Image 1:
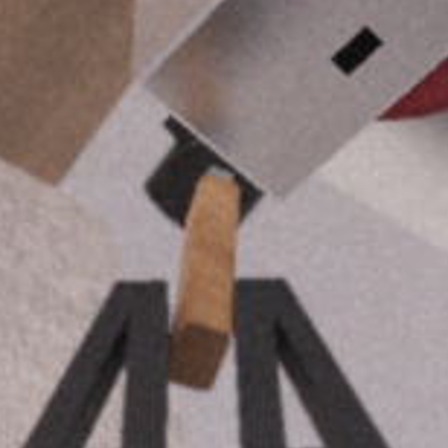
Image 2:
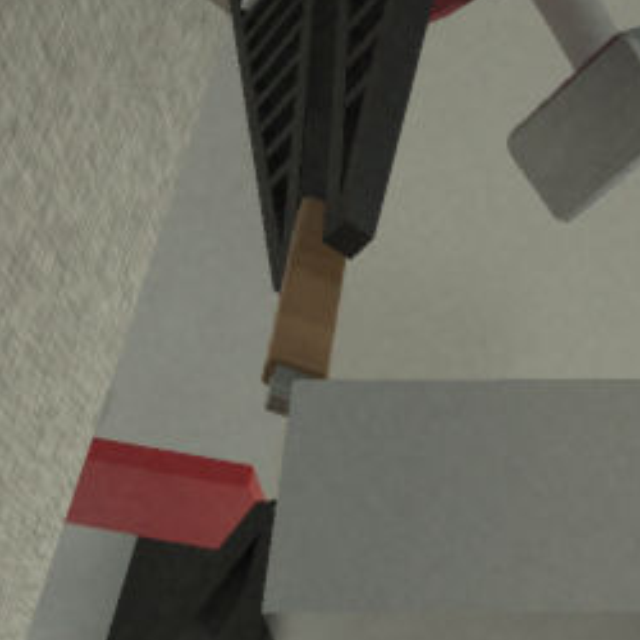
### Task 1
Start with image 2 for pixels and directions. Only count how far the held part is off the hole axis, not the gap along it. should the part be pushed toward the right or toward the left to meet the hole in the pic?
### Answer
toward the right
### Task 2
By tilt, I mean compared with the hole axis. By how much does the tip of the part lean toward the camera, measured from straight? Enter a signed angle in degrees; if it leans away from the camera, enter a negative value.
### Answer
7°
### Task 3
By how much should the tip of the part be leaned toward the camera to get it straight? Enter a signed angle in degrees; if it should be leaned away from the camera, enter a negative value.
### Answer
-7°
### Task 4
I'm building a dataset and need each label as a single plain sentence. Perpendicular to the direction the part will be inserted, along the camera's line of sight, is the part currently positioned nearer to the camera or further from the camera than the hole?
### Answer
It is positioned further from the camera.
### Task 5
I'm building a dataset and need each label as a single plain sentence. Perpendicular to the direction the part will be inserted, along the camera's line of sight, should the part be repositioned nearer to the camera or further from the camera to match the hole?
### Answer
It should be repositioned nearer to the camera.
